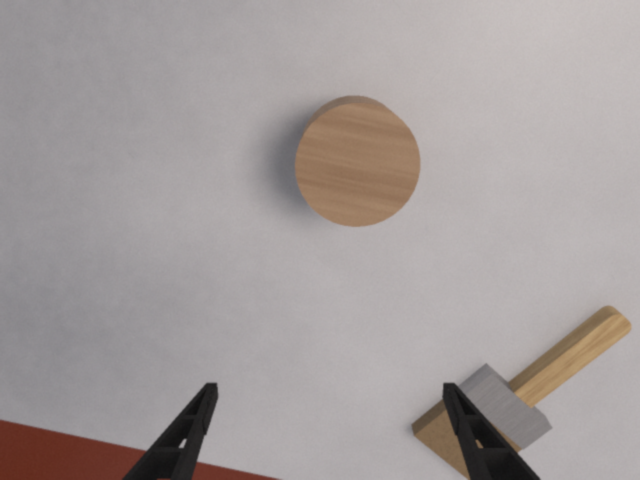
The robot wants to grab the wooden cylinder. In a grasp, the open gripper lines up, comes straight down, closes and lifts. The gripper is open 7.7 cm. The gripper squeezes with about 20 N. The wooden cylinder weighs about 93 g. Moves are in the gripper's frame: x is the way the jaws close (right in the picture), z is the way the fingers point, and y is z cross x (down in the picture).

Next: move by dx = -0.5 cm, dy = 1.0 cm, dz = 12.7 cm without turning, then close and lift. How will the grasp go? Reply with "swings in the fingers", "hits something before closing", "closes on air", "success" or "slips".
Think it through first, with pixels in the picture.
Open fingertips: (254, 270) and (386, 269)
Their height above the table: 2.9 cm
Way in: clear.
Between the pads: nothing. They close 3.0 cm to the side of it.
Answer: closes on air

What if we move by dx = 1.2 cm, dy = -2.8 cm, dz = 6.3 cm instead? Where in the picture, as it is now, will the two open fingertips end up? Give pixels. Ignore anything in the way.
(269, 249) and (444, 248)

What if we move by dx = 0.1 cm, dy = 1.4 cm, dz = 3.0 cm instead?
(237, 374) and (426, 373)

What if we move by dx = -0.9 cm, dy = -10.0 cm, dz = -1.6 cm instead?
(136, 90) and (446, 87)

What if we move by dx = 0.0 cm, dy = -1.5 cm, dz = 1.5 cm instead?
(223, 329) and (436, 328)

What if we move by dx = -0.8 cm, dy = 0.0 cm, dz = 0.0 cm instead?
(194, 389) and (419, 389)

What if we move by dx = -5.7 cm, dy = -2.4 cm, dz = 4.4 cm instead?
(96, 274) and (283, 274)
